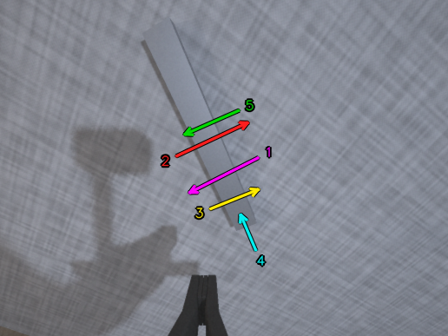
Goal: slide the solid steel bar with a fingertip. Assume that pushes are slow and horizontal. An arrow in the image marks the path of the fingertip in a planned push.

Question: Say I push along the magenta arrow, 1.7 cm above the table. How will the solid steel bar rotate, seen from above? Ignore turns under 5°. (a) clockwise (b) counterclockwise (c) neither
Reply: a
